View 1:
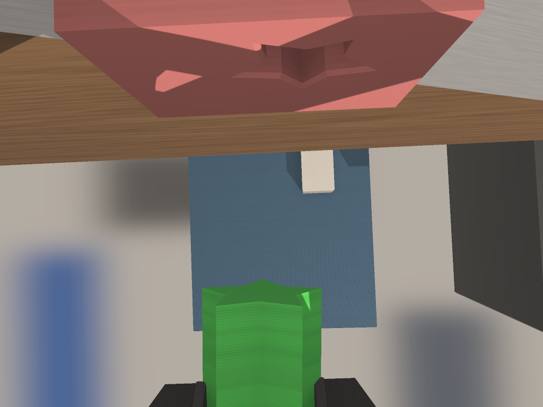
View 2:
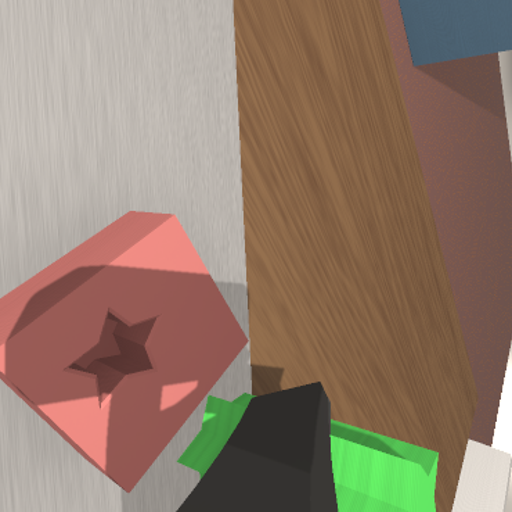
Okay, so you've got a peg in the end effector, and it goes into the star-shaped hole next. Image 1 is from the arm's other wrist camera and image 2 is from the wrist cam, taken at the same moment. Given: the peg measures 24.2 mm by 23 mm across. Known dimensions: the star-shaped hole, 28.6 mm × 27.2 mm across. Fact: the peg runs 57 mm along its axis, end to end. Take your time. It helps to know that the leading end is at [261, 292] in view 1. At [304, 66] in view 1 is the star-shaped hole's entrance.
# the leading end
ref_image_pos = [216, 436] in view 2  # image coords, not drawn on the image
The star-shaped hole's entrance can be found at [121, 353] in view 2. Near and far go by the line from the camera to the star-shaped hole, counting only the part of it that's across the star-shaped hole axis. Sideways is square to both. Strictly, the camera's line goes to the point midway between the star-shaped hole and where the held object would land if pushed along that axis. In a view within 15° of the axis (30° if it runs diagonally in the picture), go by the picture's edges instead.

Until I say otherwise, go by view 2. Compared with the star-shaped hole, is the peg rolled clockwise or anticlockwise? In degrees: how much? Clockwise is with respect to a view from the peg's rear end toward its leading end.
1° clockwise
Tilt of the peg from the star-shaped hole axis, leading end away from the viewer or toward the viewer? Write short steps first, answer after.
If it were straight, the peg would be seen about 48° from end-on
It's seen about 52° from end-on
Its rear end leans 52 - 48 = 4° away from the viewer, so its leading end points toward the viewer
=> Toward
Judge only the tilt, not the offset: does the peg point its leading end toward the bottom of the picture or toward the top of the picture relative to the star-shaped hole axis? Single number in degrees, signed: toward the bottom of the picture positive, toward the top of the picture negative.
4
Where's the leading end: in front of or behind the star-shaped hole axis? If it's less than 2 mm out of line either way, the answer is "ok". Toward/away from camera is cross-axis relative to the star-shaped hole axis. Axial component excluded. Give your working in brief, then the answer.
View 2: leading end at [216, 436], star-shaped hole at [121, 353]
View 1: leading end at [261, 292], star-shaped hole at [304, 66]
Let g be the gap along the axis, d the offset away from view 2's camera, and s the offset downward in view 2
s ≈ 7.8 mm
In view 2 it looks 32.5 mm out along the axis: 0.56 g + 0.83 d - 0.04 s = 32.5
In view 1 it looks 41.6 mm out along the axis: 0.95 g + 0.07 d - 0.31 s = 41.6
Solving: g = 45.7 mm, d = 8.7 mm
=> Behind
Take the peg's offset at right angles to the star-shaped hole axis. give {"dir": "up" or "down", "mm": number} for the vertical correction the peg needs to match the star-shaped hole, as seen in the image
{"dir": "up", "mm": 7.8}
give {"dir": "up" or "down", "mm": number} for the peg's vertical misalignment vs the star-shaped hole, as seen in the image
{"dir": "down", "mm": 7.8}
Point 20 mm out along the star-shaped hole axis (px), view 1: [308, 161]
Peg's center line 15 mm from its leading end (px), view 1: [261, 368]
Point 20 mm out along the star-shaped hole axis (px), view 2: [156, 369]
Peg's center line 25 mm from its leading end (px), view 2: [293, 466]
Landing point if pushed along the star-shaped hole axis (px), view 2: [125, 387]
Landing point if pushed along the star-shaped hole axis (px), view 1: [252, 60]
